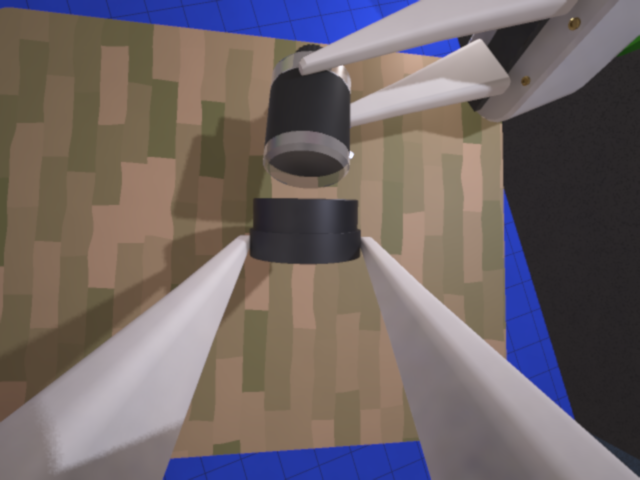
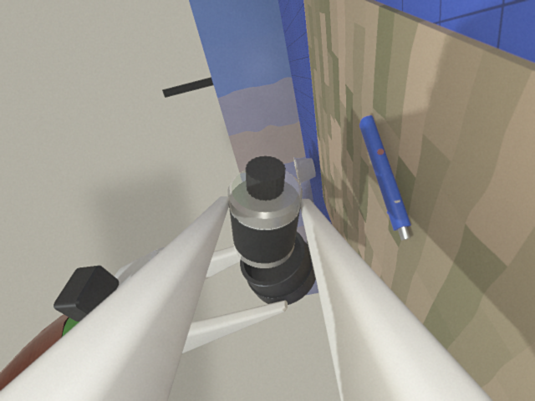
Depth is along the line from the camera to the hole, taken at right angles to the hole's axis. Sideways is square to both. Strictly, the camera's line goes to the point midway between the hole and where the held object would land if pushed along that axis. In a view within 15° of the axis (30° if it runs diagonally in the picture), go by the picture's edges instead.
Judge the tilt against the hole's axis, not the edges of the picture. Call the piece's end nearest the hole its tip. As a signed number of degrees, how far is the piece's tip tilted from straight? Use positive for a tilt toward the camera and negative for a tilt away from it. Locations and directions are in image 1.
+23°
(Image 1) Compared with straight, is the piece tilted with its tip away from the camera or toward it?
It's tilted with its tip toward the camera.
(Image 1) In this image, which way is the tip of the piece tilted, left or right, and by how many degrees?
Left, 2 degrees
